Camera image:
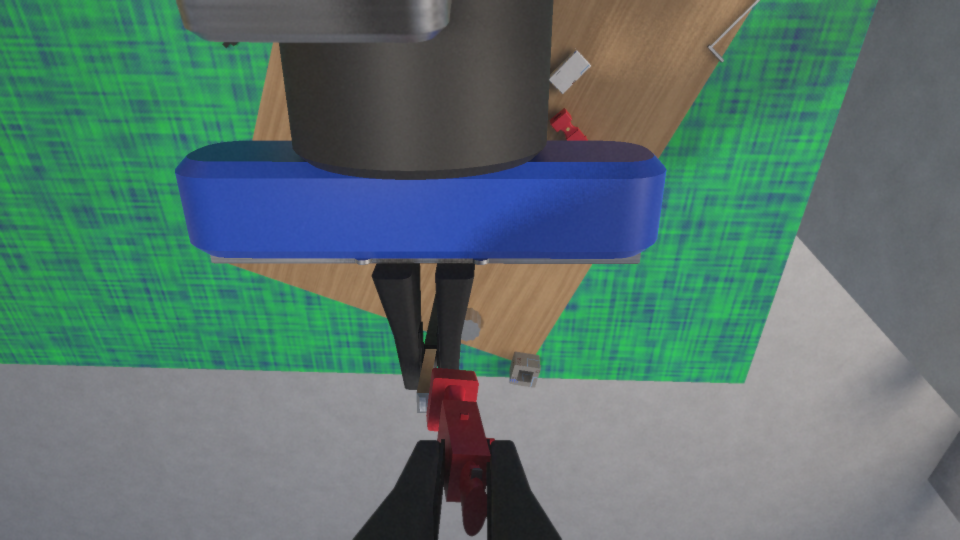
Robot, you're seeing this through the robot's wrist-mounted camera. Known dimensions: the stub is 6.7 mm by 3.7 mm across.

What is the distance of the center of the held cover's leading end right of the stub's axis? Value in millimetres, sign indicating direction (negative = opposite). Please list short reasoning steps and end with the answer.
Leading end at (450, 394), stub at (422, 404)
Gap along the axis ≈ 1.8 mm
Pushed straight on, it lands at (451, 391)
Its miss has a component of 26.1 px right
Scale that way ≈ 3.41 px/mm
Offset = 26.1 / 3.41 = 7.7 mm
Answer: +7.7
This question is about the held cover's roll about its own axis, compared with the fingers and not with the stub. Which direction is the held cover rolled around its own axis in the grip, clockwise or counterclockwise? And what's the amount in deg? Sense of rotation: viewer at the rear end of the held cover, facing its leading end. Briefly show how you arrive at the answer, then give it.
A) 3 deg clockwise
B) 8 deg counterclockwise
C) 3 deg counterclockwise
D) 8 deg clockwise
Across its leading end, its midline runs from (428, 392) to (472, 395)
Square in the fingers, that would run from (428, 395) to (472, 393)
So it's rolled about 8° clockwise
Answer: D
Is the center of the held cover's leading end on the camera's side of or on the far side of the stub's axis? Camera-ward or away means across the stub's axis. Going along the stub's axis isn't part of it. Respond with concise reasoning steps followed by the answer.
Leading end at (450, 394), stub at (422, 404)
Gap along the axis ≈ 1.8 mm
Pushed straight on, it lands at (451, 391)
Its miss has a component of 17.1 px towards the camera
Scale that way ≈ 3.01 px/mm
Offset = 17.1 / 3.01 = 5.7 mm
Answer: camera's side
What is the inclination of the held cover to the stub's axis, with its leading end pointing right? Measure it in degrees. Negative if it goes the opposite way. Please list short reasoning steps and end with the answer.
Leading end at (450, 394)
50 mm back along its center line: (470, 491)
If it were straight, that would be at (438, 517)
The difference has a component of 28.3 px right
At about 4.85 px/mm, that's 28.3 / 4.85 = 5.8 mm
Its rear end leans asin(5.8 / 50) = 7° that way, so its leading end points left
Answer: -7
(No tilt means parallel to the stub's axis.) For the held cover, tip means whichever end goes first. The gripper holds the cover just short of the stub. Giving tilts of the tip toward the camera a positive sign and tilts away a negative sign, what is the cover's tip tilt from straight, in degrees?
-8°
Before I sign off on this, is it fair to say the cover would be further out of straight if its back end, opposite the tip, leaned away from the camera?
No
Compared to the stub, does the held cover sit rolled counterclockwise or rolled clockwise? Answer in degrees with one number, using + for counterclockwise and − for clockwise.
-8
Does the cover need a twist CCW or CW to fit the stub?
It needs an 8° twist CCW.
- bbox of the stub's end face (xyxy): [419, 397, 426, 411]
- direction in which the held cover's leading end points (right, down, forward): [-0.13, -0.19, 0.97]
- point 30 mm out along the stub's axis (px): (410, 469)
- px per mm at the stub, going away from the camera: 3.0
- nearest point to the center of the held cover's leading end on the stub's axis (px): (422, 407)
